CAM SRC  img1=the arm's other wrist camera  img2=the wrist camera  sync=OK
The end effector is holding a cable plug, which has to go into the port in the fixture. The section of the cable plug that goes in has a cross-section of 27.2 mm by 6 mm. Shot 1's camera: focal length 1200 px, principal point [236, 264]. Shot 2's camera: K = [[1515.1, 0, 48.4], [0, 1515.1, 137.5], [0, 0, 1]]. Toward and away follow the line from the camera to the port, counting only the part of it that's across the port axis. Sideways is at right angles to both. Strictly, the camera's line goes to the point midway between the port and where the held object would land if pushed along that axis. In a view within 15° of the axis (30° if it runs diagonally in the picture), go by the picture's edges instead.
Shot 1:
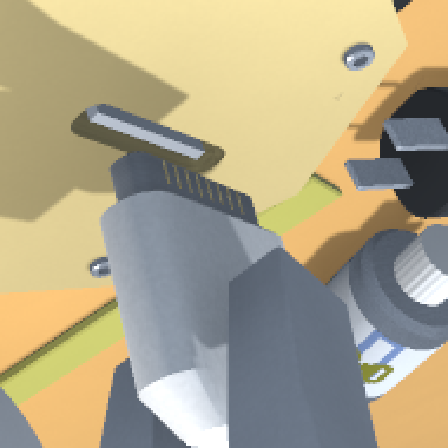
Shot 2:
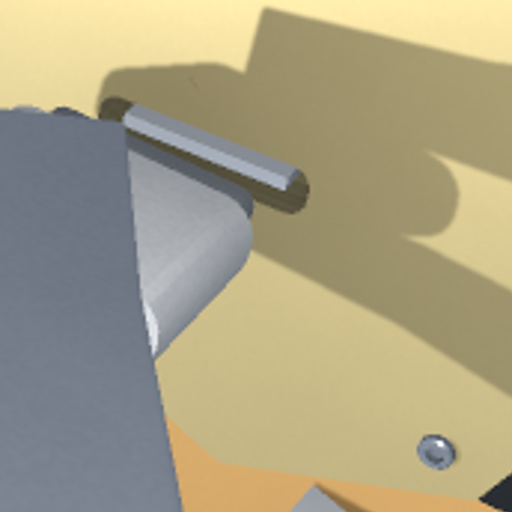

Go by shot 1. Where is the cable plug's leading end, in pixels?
[184, 183]
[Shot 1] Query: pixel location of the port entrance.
[151, 141]
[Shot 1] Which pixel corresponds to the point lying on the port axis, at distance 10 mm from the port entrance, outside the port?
[173, 199]
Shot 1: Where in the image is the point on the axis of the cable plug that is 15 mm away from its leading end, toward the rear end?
[208, 280]
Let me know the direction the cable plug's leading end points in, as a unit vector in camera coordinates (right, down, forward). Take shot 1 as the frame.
[-0.24, -0.88, 0.40]
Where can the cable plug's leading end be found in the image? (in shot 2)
[148, 167]
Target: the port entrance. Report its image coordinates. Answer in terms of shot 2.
[200, 154]
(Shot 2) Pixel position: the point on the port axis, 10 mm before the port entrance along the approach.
[162, 192]
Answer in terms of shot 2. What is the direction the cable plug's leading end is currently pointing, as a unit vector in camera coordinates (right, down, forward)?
[0.48, -0.33, 0.81]
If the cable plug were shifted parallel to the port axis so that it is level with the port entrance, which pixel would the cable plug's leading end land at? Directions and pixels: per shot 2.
[172, 143]
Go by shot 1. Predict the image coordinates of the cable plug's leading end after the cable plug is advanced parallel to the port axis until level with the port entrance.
[170, 147]
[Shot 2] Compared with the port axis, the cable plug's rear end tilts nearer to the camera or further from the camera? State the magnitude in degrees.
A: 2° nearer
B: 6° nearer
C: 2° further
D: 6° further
B
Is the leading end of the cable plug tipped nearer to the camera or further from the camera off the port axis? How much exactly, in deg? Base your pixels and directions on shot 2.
Further, 6°
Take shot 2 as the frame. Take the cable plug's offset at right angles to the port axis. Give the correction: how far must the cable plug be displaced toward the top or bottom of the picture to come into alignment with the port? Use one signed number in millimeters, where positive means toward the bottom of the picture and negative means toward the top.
+3.2 mm
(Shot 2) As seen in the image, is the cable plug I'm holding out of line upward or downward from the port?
upward
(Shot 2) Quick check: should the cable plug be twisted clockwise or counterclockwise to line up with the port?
counterclockwise
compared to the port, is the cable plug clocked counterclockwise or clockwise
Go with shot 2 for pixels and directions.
clockwise
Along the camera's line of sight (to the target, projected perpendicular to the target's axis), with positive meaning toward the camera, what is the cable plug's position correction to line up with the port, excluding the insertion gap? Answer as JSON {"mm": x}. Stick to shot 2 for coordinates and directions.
{"mm": 1.8}
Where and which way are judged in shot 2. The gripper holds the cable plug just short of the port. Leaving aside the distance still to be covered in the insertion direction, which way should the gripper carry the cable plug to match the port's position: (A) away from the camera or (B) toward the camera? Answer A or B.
B
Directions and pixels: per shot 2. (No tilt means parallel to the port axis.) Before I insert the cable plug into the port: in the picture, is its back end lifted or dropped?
Lifted
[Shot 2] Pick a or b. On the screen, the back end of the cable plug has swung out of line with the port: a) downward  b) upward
b
